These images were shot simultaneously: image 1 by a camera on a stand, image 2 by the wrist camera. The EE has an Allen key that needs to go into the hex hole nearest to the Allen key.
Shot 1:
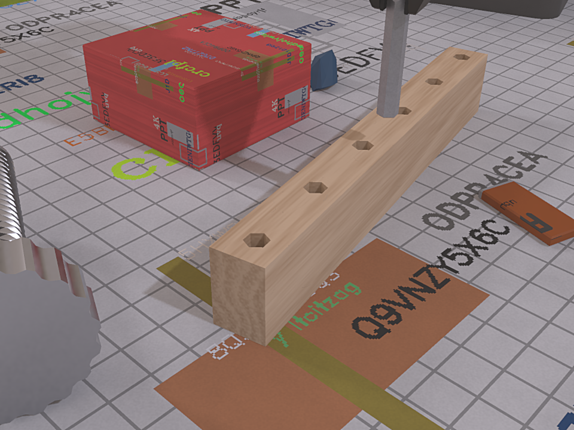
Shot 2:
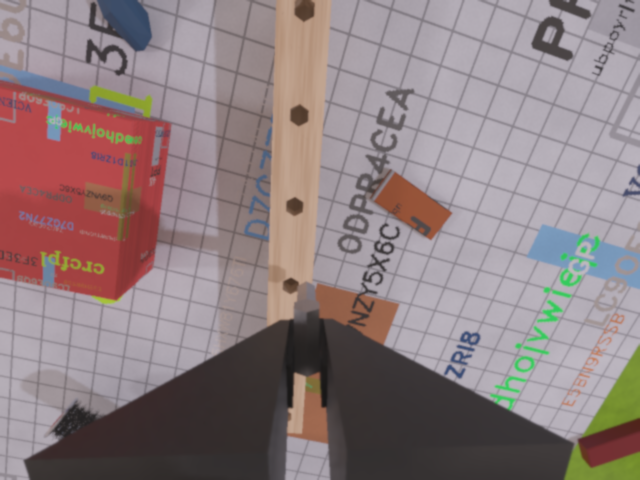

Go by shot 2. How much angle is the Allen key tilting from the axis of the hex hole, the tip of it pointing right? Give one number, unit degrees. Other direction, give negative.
0
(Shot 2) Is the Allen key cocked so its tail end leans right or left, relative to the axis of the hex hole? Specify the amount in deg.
0°
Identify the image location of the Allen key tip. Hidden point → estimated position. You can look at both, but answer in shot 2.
(306, 289)
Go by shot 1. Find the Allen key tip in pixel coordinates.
(387, 114)
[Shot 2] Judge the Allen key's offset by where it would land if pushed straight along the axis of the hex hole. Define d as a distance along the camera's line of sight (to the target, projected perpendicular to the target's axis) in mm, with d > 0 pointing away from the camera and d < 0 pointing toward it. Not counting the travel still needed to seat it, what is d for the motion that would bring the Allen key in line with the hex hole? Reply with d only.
4
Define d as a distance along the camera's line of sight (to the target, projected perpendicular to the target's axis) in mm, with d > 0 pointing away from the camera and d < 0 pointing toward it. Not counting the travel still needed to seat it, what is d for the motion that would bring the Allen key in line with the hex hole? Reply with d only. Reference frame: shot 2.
4
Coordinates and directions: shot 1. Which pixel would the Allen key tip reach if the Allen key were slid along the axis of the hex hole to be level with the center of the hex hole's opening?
(384, 145)
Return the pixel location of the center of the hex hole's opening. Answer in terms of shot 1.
(362, 145)
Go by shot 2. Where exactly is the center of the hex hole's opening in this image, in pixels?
(290, 285)
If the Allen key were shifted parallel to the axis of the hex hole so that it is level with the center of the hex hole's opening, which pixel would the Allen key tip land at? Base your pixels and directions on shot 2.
(306, 277)
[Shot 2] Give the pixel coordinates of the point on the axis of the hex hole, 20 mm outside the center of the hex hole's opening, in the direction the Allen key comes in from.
(288, 308)
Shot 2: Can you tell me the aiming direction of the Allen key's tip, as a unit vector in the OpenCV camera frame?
[-0.04, -0.28, 0.96]
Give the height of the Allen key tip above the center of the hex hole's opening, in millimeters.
12 mm
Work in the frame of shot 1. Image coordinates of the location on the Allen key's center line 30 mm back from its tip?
(396, 28)
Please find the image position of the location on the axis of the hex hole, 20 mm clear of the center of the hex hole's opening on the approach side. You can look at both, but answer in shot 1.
(367, 92)
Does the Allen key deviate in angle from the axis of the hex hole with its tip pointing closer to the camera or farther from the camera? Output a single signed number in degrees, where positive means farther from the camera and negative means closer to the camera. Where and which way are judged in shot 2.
1
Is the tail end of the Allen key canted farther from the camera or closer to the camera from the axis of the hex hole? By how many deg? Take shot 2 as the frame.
closer, 1°
